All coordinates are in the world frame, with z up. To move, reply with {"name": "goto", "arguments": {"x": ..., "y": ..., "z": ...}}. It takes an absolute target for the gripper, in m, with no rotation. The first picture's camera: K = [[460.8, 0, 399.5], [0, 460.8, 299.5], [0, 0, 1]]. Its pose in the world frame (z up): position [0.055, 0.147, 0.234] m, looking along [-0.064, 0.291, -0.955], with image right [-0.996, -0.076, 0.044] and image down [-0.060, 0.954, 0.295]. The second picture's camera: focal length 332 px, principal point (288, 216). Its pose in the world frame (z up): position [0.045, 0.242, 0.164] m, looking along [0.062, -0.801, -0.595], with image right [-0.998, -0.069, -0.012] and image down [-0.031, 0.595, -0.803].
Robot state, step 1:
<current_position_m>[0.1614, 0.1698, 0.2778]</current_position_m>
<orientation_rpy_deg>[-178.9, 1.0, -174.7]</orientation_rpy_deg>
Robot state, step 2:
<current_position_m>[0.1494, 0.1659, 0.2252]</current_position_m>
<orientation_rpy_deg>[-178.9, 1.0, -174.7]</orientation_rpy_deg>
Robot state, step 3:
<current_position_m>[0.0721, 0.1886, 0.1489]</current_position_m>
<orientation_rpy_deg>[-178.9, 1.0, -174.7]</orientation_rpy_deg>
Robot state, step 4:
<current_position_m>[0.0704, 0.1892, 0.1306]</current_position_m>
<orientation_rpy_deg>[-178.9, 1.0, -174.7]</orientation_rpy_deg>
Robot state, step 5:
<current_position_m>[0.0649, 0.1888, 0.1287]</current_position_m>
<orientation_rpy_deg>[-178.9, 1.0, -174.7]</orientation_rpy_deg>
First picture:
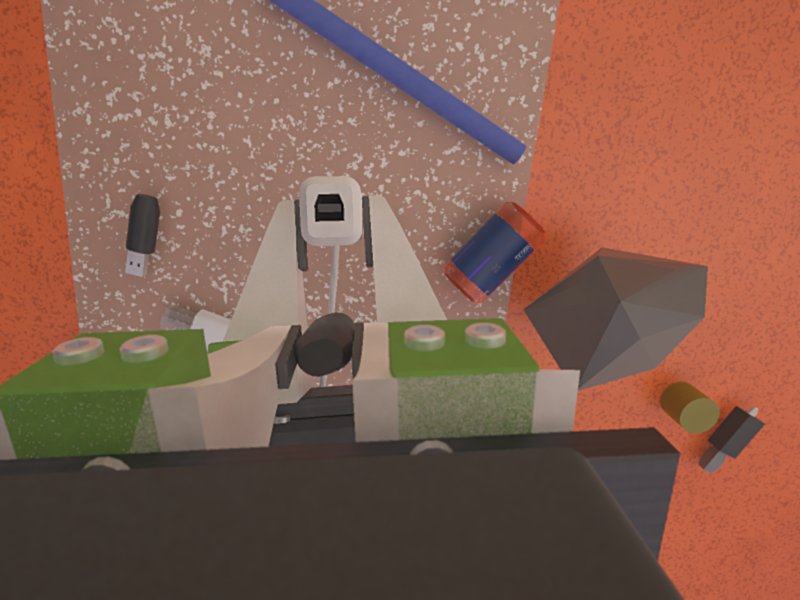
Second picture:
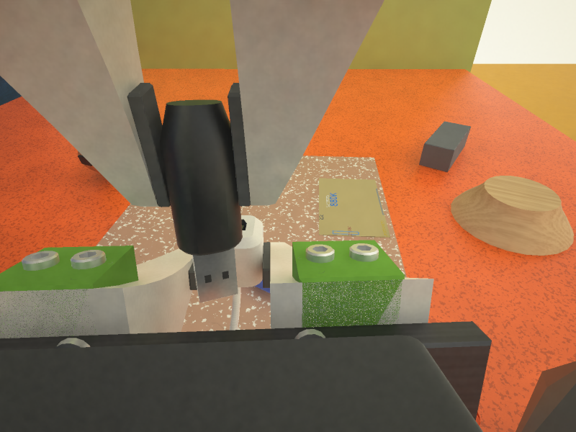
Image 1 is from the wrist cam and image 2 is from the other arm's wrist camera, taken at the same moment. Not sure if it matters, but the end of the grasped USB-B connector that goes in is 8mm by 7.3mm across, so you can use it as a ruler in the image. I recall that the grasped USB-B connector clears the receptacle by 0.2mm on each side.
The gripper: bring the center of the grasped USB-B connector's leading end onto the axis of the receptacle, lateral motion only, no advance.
{"name": "goto", "arguments": {"x": 0.0687, "y": 0.1561, "z": 0.1225}}
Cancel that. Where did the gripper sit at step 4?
[0.0704, 0.1892, 0.1306]
